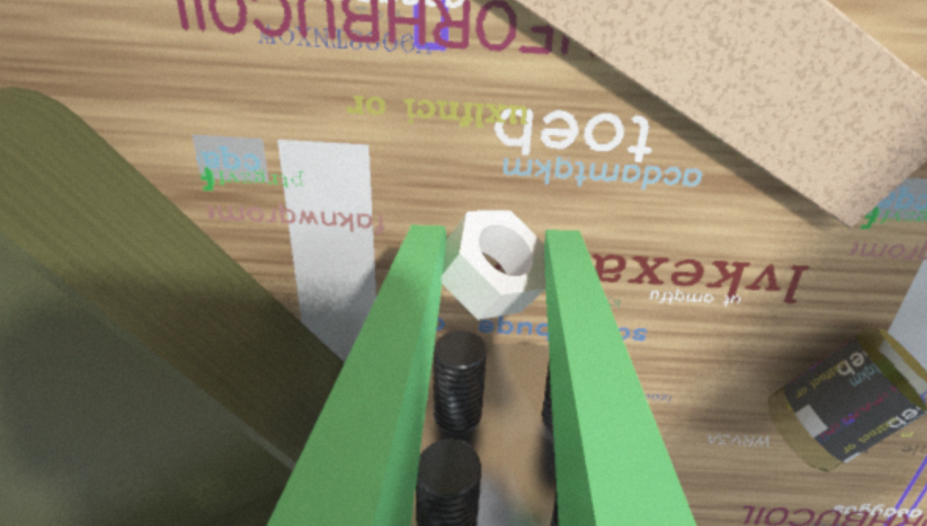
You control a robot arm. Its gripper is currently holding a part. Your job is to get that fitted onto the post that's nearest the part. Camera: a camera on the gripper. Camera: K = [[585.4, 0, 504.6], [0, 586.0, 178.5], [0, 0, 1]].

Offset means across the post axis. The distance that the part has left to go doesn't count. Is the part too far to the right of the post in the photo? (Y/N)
Y
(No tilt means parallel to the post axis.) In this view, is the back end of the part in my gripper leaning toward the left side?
No
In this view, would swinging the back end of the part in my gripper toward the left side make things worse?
No
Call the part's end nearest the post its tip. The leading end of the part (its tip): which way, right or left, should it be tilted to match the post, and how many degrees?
Right, 25°
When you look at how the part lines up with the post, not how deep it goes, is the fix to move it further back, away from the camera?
No
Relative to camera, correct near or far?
Near
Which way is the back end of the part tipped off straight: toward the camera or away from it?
The back end is tipped toward the camera.
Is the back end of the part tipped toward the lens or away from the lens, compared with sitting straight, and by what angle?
Toward the lens, 16°
